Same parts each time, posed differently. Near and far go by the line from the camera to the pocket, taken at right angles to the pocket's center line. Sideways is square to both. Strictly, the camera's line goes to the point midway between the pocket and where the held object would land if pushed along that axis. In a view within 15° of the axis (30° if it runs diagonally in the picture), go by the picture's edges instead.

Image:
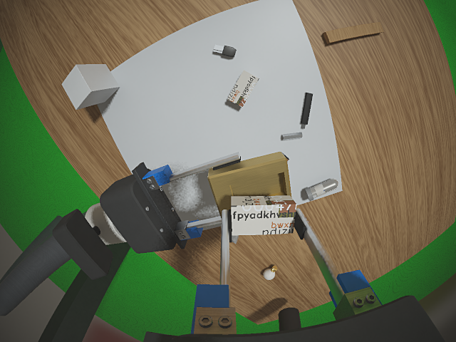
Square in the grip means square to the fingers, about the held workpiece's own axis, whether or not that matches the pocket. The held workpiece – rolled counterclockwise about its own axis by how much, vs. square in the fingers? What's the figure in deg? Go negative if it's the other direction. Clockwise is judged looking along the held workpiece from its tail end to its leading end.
1

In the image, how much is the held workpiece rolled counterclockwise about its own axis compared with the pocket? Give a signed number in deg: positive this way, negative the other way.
-14

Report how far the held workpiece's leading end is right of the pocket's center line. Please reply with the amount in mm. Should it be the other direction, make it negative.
-5

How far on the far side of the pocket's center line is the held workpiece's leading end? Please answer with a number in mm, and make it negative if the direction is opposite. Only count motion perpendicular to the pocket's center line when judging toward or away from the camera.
2

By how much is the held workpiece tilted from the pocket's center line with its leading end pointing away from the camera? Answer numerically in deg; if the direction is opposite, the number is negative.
11

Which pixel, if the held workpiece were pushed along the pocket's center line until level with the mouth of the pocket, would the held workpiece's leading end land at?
[255, 194]

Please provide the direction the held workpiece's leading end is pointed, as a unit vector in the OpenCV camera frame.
[0.02, -0.26, 0.97]

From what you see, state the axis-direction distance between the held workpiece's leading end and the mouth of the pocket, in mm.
28 mm

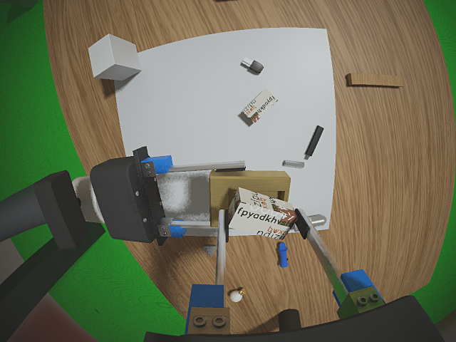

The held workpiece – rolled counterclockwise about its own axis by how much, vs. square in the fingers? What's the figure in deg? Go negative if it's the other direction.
-20

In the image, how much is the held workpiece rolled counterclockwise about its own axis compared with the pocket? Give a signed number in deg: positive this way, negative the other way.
-20

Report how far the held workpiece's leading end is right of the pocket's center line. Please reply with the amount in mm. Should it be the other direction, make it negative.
2

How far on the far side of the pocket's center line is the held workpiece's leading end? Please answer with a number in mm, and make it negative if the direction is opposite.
-7

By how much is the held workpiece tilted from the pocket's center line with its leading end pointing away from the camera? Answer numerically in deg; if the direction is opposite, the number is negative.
-8

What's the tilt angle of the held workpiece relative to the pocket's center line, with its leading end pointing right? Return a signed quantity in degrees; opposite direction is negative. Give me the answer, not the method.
0

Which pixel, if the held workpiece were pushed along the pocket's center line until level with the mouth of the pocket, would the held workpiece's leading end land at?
[257, 198]

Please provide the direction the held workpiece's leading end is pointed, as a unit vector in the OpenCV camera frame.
[-0.04, -0.47, 0.88]

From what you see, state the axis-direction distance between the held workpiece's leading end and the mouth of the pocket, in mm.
19 mm

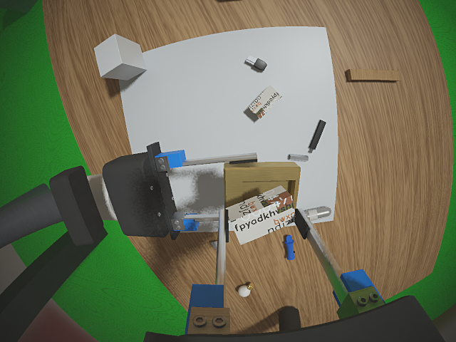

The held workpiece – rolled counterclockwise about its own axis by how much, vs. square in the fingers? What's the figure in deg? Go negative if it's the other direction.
20

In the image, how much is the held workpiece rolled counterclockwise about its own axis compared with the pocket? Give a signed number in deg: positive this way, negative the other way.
18

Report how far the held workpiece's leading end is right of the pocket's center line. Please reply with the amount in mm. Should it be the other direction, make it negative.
-15

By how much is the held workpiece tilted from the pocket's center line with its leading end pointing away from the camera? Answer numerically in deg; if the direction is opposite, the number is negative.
-5

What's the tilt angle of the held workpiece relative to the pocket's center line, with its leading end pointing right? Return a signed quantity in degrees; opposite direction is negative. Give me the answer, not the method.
-9

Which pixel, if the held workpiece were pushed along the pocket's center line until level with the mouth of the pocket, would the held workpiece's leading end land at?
[253, 194]

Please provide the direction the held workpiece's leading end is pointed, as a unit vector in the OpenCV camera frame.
[-0.18, -0.36, 0.92]

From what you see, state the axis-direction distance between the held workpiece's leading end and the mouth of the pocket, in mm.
31 mm

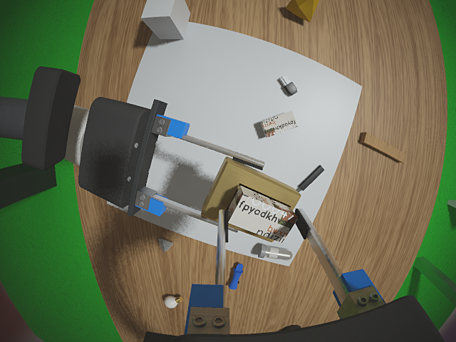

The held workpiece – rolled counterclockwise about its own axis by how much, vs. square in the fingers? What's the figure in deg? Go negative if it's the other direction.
-25

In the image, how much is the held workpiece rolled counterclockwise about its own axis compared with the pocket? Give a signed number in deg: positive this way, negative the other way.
0

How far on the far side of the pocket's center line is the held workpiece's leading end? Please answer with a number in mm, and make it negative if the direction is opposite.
-1

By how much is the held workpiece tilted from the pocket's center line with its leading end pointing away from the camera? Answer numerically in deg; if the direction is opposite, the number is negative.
0

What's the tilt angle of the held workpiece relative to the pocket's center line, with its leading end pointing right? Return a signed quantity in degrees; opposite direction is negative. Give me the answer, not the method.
0

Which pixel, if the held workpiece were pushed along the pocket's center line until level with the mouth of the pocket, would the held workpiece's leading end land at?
[258, 207]

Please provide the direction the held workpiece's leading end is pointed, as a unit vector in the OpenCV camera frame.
[-0.05, -0.27, 0.96]

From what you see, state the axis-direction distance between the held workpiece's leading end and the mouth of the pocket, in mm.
4 mm

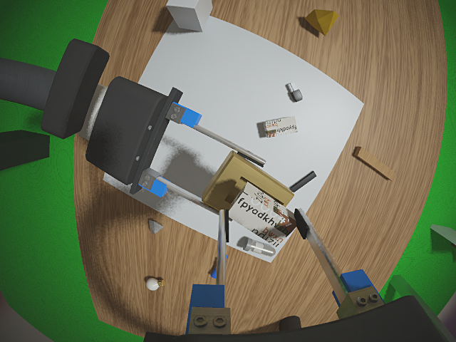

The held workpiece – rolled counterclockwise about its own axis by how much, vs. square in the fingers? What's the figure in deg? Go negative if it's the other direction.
-31

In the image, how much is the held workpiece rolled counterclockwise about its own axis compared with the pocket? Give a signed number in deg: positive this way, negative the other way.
2

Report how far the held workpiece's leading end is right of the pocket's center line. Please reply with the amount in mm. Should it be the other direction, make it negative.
4

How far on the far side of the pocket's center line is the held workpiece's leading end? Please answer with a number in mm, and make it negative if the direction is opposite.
-2

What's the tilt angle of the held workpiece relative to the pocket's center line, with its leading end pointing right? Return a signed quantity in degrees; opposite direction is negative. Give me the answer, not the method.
16

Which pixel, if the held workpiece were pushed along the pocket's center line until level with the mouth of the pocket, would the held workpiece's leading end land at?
[257, 198]

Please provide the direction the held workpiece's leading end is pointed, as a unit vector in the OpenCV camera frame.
[0.23, -0.34, 0.91]

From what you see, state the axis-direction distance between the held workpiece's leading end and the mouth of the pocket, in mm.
24 mm

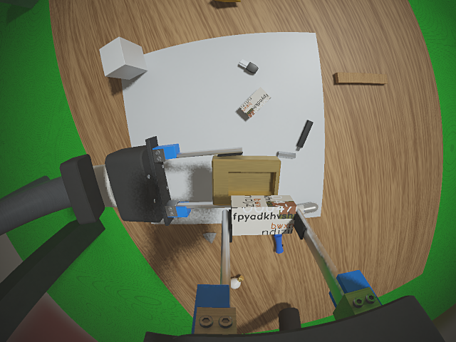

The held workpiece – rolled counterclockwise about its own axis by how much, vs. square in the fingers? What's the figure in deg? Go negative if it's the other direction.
0

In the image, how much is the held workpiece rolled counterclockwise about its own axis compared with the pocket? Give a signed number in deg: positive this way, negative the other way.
0

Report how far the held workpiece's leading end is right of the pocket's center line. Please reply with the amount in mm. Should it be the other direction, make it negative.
0

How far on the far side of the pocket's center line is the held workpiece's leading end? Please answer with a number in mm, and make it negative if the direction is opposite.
0

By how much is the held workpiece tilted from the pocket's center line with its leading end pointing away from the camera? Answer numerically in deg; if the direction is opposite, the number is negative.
0

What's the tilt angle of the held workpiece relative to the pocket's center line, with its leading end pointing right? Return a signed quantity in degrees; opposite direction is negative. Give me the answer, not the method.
0

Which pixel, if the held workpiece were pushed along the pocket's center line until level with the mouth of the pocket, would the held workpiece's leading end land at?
[252, 184]

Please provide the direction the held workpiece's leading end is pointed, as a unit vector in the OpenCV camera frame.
[-0.01, -0.35, 0.94]

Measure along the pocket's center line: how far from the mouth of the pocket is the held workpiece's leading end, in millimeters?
Unclear at this size: probably 54 to 79 mm. A closer look would help.

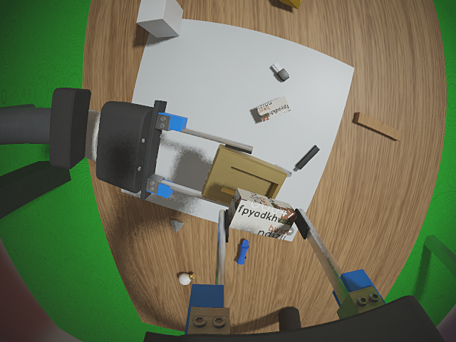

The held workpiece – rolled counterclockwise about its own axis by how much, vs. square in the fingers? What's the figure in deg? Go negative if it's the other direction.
-20

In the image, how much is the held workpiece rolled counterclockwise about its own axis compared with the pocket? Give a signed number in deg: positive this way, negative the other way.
1

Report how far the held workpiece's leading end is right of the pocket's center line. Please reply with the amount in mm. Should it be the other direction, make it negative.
2

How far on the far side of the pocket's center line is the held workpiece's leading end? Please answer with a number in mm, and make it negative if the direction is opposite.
4

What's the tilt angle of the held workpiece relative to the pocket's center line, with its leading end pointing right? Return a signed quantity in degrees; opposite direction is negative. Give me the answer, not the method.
-6

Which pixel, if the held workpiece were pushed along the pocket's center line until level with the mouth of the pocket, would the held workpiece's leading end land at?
[252, 190]

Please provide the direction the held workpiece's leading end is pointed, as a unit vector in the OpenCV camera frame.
[-0.12, -0.34, 0.93]

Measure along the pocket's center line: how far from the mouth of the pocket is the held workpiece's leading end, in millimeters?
Unclear at this size: probably 36 to 59 mm. A closer look would help.

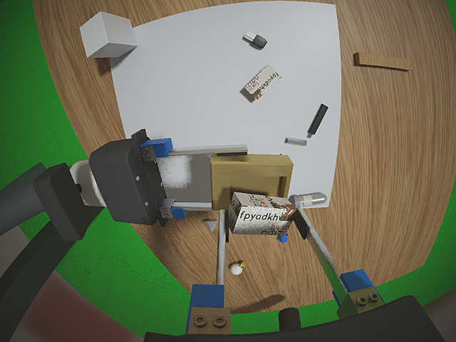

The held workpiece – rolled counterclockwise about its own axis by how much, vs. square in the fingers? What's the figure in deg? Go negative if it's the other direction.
-15

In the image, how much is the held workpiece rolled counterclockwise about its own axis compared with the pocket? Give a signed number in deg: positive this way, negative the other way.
-16

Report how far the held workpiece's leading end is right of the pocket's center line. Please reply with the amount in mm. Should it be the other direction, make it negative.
-4

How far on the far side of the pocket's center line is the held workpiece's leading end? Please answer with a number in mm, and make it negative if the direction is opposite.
3

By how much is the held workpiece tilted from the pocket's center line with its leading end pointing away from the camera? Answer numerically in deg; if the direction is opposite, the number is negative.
1

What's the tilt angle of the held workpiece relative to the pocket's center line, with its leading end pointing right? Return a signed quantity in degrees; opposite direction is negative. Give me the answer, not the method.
-16

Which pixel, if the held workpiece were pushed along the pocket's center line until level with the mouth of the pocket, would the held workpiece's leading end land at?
[254, 192]

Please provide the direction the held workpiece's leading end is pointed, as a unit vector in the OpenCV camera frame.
[-0.25, -0.41, 0.88]

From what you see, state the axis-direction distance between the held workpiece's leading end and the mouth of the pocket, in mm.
26 mm
